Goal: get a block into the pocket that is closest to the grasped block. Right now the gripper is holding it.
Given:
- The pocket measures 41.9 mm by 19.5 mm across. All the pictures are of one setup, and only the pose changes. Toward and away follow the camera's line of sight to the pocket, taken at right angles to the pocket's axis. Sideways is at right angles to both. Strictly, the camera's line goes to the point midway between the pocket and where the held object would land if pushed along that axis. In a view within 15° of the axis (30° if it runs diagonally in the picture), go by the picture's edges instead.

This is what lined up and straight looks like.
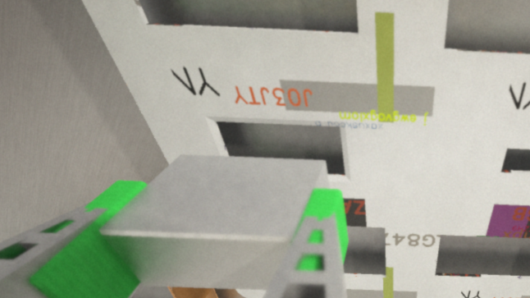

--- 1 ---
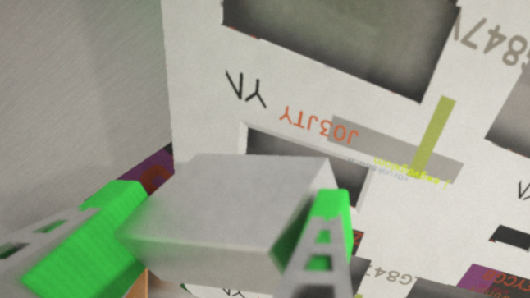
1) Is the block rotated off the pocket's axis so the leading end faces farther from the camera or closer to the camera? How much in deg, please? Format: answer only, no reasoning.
closer, 12.7 degrees

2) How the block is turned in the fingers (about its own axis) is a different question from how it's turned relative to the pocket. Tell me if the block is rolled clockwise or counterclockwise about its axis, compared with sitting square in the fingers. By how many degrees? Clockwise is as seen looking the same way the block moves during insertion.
counterclockwise, 7.5 degrees

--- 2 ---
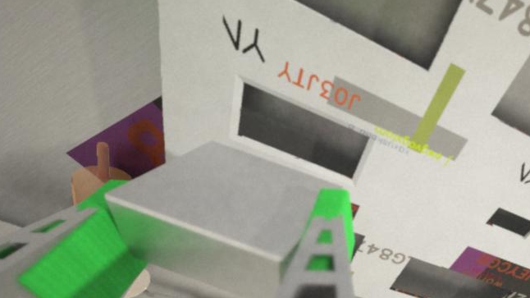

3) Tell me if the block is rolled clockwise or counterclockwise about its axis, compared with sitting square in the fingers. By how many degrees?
clockwise, 12.2 degrees
